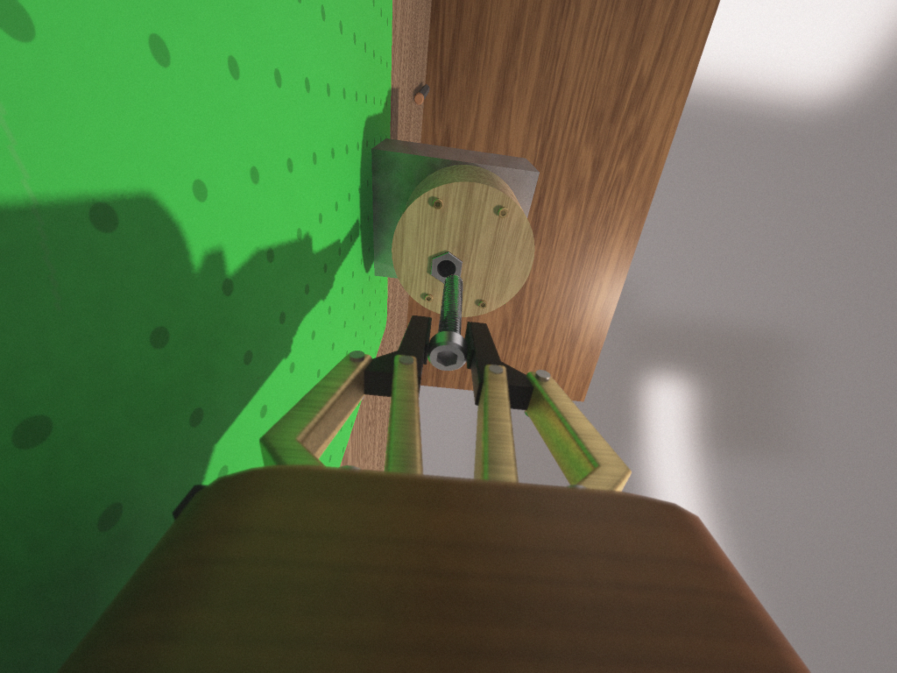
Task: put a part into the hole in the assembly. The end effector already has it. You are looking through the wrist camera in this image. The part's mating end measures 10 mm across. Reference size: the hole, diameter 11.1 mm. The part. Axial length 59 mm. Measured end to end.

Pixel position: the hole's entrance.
[446, 268]
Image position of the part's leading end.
[453, 282]
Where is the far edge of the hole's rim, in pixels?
[446, 277]
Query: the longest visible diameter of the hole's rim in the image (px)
19
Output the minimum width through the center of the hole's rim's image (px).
17
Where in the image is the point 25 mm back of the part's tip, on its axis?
[451, 308]
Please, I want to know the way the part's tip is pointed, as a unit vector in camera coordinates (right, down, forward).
[0.06, -0.63, 0.78]
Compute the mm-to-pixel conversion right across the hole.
1.7
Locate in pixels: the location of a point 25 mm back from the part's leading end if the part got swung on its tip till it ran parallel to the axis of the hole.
[453, 308]
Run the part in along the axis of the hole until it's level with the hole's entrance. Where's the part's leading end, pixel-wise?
[454, 265]
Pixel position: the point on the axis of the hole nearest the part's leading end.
[445, 286]
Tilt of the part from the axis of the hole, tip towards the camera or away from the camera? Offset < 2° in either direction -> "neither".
neither
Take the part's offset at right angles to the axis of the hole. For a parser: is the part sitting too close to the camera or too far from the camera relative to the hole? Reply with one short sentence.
It is too close to the camera.
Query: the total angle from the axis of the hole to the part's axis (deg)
2
